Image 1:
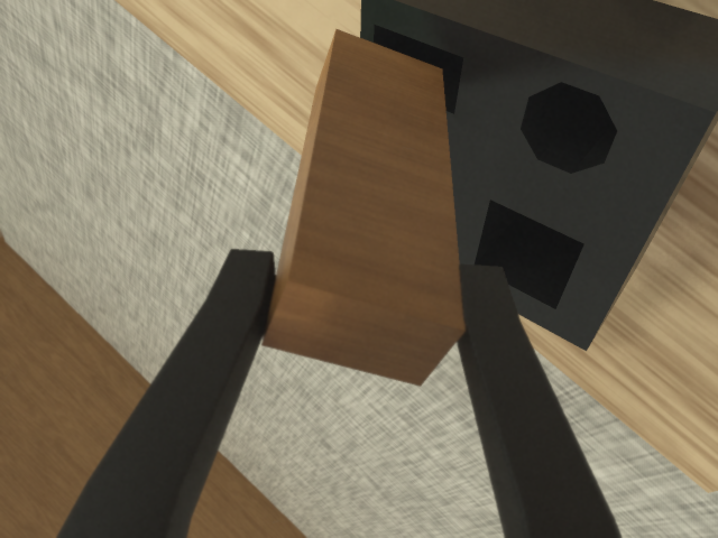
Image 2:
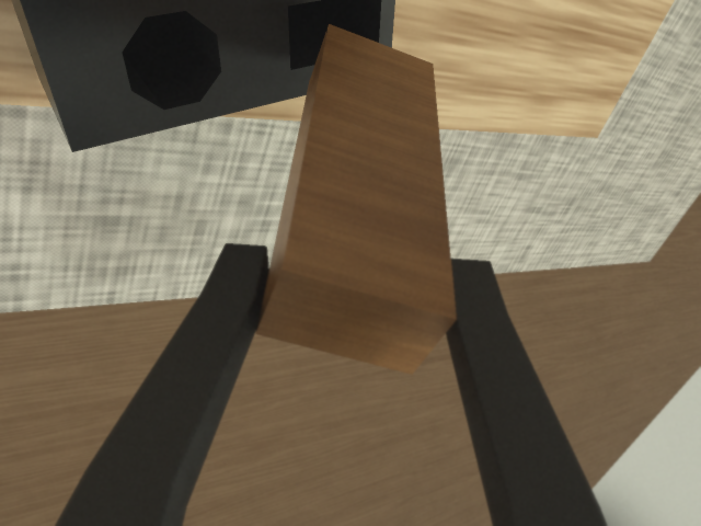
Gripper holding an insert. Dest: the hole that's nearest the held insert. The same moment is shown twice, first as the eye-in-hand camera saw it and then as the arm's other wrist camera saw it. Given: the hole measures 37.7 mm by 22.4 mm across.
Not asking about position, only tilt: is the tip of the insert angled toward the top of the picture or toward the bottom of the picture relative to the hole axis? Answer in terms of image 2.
up
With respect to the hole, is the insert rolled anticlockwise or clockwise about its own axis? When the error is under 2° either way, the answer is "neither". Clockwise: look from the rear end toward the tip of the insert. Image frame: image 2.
clockwise
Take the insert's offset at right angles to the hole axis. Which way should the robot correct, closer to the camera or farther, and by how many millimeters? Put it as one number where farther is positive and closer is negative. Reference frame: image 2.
-4.5 mm
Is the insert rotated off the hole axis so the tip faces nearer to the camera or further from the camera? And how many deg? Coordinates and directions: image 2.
further, 26°
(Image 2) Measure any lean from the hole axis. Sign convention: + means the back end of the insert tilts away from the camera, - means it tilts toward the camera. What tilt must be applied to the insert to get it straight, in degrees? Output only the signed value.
+26
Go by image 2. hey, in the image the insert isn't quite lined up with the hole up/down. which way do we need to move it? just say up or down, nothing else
up
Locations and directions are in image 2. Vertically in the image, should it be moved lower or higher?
Higher
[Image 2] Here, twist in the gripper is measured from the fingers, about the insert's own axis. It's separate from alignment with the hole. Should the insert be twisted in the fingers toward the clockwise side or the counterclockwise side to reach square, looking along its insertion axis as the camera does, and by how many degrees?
the counterclockwise side, 18 degrees
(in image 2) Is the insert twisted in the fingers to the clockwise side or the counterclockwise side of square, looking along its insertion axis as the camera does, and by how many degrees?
the clockwise side, 18 degrees
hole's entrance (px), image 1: [414, 69]
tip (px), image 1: [378, 78]
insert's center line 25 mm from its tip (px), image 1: [375, 117]
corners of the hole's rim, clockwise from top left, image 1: [374, 24], [463, 57], [454, 114], [371, 79]
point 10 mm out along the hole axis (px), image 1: [399, 80]
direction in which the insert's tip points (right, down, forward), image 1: [0.06, -0.71, 0.70]
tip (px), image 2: [369, 72]
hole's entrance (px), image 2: [336, 29]
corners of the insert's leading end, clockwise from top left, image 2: [328, 23], [433, 63], [406, 116], [309, 81]
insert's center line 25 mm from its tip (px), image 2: [367, 111]
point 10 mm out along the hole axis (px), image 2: [350, 39]
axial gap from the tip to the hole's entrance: 22.9 mm
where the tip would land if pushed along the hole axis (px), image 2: [336, 48]
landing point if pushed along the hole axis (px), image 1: [415, 51]
